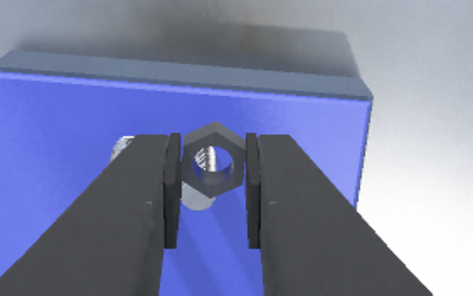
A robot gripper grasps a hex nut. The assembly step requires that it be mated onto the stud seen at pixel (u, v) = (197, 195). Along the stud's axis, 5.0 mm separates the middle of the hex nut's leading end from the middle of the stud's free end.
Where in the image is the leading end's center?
[213, 153]

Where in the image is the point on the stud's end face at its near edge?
[198, 179]

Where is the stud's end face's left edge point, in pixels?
[180, 194]

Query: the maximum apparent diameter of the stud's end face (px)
35 px

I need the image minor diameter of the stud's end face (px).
32 px

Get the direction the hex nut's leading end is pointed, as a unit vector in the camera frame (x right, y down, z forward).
[0.00, -0.34, 0.94]

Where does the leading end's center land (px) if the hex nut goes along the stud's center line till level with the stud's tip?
[213, 144]

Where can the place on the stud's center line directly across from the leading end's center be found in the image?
[197, 205]

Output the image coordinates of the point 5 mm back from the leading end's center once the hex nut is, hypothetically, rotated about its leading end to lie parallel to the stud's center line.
[213, 162]

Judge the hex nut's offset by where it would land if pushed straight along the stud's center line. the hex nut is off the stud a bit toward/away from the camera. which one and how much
toward, 12 mm

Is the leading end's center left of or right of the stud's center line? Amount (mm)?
Right, 3 mm

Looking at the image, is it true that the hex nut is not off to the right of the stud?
No
